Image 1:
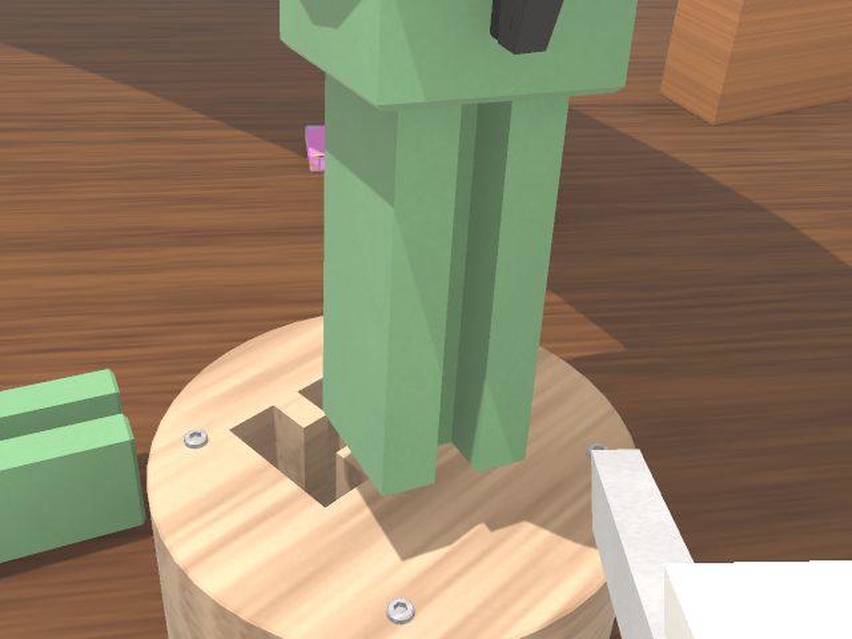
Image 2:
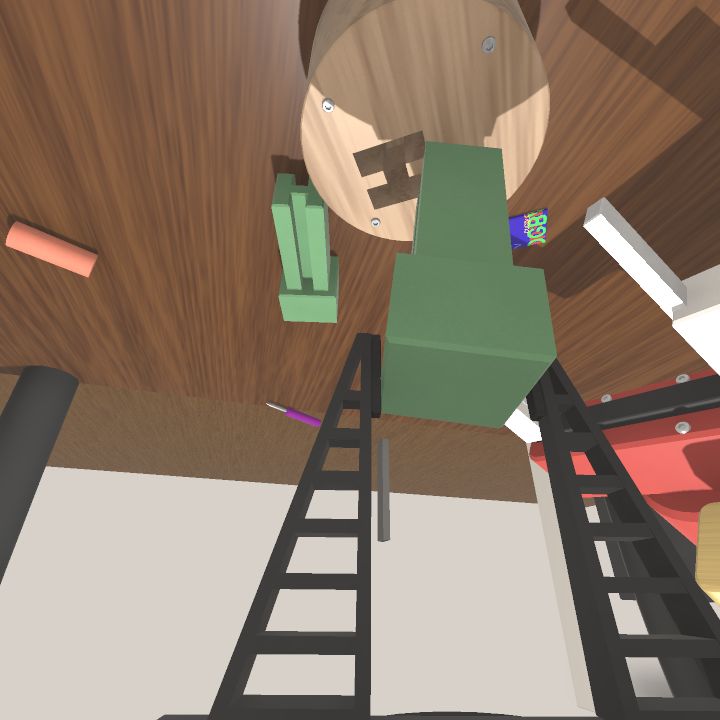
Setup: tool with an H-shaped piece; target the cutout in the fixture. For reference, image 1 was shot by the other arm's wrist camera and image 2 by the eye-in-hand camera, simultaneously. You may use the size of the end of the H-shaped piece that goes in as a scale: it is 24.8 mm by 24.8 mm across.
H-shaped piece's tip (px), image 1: (420, 439)
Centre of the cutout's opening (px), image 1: (331, 432)
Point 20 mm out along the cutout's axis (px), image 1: (332, 345)
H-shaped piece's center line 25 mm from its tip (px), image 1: (429, 303)
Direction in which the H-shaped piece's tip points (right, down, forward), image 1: [-0.06, 0.89, 0.46]
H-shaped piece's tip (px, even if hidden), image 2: (455, 178)
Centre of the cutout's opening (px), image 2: (396, 173)
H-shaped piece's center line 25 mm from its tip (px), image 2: (454, 223)
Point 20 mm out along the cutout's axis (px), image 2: (397, 208)
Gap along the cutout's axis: 12.9 mm
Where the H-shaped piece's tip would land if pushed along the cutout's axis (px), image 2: (452, 156)
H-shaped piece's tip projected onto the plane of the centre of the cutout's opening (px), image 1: (416, 495)

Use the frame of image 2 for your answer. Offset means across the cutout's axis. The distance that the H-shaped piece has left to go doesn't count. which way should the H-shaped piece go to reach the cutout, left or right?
left

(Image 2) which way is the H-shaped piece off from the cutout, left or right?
right

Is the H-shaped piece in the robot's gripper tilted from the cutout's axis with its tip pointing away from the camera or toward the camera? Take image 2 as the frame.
Away

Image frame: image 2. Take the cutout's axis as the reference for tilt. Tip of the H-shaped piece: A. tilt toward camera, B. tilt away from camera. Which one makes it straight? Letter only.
A

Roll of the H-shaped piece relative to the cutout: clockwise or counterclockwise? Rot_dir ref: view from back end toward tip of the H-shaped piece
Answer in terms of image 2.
Clockwise

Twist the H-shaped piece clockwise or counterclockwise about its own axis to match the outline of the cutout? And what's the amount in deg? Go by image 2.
Counterclockwise, 21°

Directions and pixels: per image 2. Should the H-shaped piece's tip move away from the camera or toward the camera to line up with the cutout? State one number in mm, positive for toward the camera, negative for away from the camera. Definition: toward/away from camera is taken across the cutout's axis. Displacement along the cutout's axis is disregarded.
-2.8

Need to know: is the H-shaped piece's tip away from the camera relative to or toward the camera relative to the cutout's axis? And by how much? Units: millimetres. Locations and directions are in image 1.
Toward, 15.2 mm

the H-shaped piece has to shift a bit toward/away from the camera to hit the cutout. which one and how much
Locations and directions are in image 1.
away, 15.2 mm

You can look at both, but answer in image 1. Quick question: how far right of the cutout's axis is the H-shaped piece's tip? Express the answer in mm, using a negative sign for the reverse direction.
15.4

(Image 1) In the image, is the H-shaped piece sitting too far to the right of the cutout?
Yes
